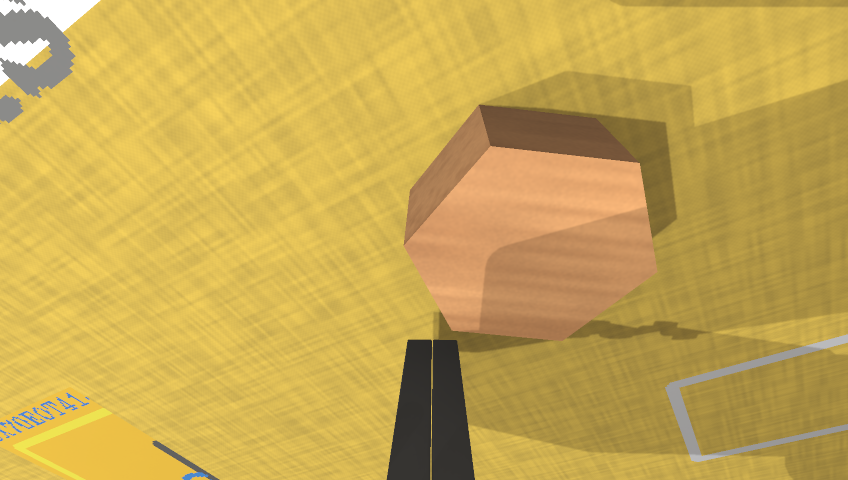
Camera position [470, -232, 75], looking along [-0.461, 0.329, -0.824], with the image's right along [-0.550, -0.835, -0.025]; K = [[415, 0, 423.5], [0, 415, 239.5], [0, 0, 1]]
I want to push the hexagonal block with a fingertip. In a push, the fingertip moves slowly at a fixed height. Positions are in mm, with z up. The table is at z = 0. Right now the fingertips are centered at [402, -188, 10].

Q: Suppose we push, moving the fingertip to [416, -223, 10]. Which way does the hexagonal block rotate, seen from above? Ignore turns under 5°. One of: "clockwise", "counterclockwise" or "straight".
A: counterclockwise

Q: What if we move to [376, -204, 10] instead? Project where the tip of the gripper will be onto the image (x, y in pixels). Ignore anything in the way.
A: [540, 400]

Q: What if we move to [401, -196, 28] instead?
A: [468, 429]
